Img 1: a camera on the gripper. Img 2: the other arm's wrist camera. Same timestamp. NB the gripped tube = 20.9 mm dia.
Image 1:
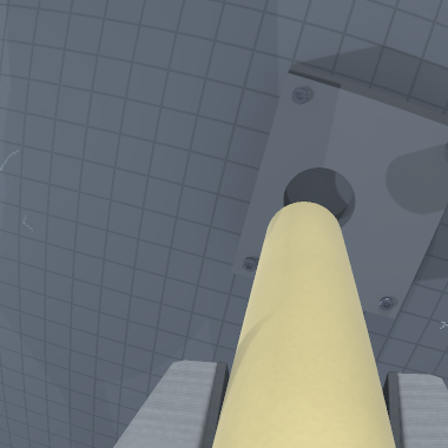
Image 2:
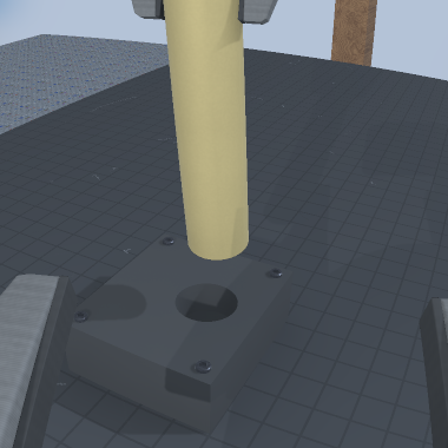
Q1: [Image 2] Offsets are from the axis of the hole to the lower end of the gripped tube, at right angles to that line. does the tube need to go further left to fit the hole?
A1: yes
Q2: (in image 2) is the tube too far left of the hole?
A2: no
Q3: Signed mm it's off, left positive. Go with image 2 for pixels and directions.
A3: -4 mm
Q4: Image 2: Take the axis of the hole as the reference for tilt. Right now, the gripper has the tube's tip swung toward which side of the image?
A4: Right
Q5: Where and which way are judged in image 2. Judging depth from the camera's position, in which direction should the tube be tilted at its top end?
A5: Away from the camera's position
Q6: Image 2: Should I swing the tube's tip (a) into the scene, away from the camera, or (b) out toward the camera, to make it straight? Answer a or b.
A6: b
